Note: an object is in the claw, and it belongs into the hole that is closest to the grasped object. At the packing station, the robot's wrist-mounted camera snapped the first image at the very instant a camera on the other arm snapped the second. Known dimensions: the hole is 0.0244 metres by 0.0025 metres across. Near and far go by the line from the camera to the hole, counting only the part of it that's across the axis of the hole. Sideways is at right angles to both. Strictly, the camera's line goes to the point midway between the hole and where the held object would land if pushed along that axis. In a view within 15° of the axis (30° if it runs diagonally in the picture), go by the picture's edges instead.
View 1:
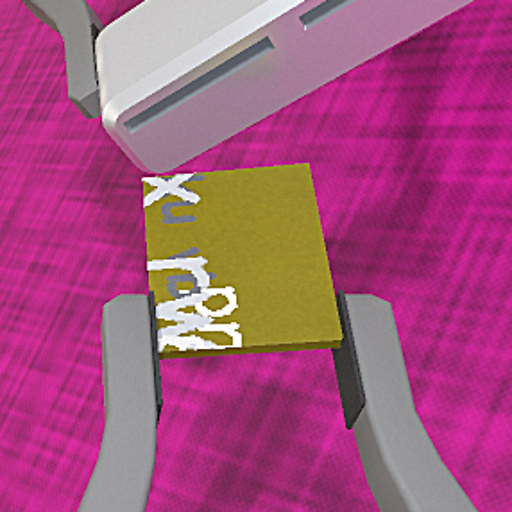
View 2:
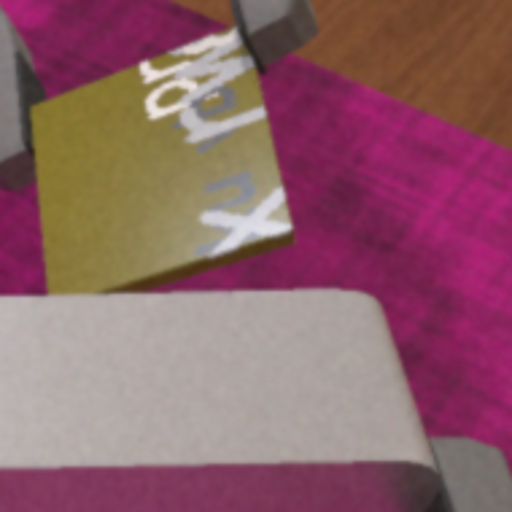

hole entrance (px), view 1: (196, 87)
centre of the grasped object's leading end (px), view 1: (224, 174)
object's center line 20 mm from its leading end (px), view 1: (237, 278)
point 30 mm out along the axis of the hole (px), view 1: (224, 227)
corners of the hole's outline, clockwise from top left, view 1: (122, 123), (267, 35), (275, 48), (131, 134)
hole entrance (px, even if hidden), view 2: (200, 315)
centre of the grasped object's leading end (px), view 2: (169, 277)
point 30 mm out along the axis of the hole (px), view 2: (144, 96)
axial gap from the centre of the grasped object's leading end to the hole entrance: 12 mm
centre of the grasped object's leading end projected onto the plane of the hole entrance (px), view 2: (191, 368)
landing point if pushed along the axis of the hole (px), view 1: (213, 123)

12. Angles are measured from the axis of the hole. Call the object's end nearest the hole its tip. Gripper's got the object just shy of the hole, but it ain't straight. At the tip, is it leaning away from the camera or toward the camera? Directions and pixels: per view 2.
Toward

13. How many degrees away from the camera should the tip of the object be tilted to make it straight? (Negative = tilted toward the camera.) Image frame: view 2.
3°

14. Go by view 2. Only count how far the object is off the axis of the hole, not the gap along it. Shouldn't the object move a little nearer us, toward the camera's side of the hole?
Yes

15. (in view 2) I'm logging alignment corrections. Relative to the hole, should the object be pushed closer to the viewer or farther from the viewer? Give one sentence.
It should be pushed closer to the viewer.

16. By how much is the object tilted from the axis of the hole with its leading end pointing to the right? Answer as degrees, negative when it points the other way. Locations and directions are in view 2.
-3

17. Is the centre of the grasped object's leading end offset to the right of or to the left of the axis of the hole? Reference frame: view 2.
left

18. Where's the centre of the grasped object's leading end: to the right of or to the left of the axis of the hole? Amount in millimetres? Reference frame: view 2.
2 mm left

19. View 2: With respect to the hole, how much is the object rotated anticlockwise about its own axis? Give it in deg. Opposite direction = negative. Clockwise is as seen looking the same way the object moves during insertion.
-29

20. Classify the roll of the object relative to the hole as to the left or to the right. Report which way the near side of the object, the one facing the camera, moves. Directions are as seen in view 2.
left

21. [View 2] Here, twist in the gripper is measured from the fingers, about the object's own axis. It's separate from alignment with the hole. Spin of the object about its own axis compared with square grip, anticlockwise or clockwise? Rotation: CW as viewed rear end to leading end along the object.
anticlockwise

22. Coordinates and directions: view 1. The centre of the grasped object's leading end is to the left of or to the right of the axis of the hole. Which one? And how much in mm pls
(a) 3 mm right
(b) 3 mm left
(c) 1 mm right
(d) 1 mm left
c

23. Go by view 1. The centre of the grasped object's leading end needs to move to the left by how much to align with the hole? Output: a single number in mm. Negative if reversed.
1
